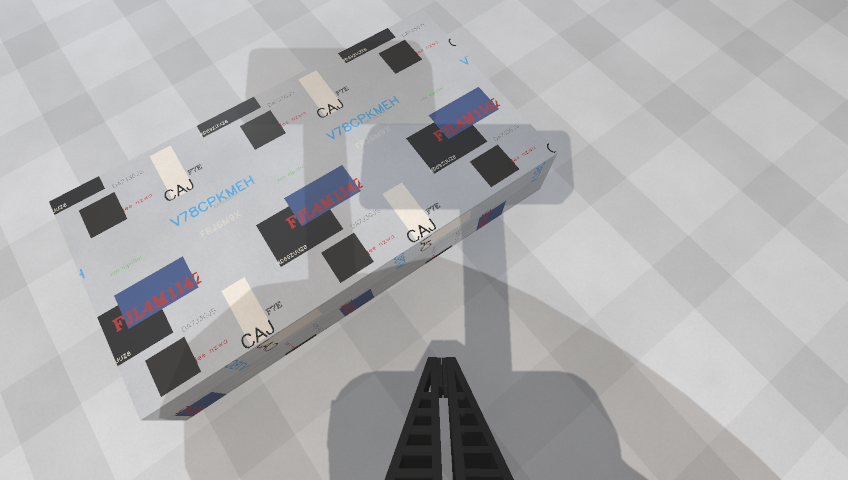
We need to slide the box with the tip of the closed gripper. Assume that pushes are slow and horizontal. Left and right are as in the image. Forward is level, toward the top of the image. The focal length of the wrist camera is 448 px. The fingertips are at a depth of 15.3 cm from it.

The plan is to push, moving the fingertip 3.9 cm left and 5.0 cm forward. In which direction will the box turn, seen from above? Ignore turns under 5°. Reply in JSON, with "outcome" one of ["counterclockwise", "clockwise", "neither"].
{"outcome": "neither"}

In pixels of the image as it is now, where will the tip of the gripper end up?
(337, 228)

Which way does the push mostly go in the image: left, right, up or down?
up

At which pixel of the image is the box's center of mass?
(316, 194)

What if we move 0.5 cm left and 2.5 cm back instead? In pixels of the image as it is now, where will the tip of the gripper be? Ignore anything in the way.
(426, 442)

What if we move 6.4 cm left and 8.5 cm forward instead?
(283, 151)

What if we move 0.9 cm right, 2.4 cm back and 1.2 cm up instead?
(475, 439)

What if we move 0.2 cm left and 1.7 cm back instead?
(434, 417)

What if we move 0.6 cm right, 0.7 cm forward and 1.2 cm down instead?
(457, 348)
